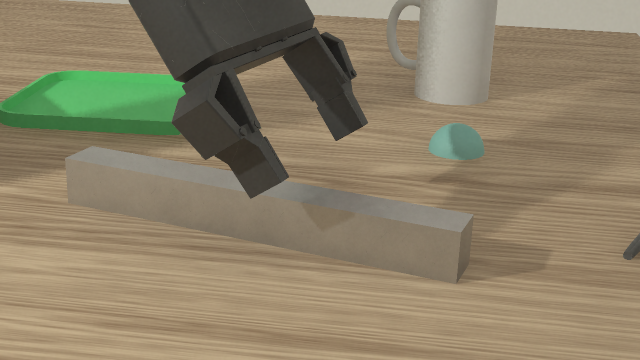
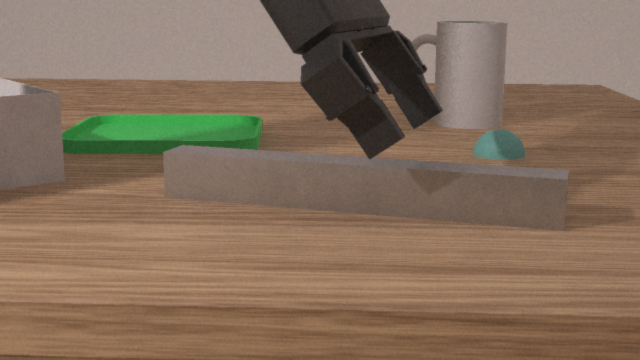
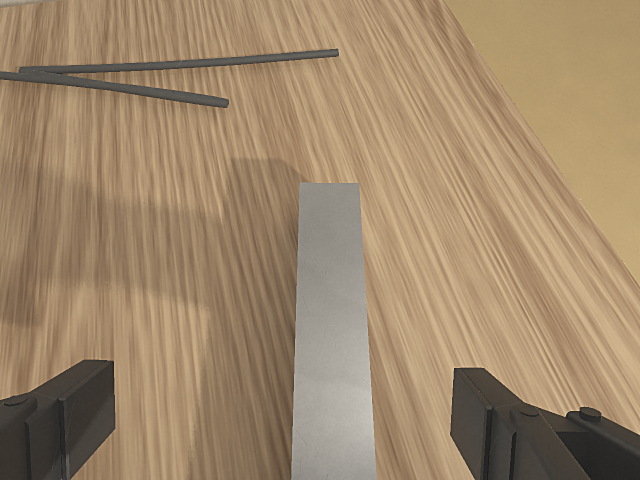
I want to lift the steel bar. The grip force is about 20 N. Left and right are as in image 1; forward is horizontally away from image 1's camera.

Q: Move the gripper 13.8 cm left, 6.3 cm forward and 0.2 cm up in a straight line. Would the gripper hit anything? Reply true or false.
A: false
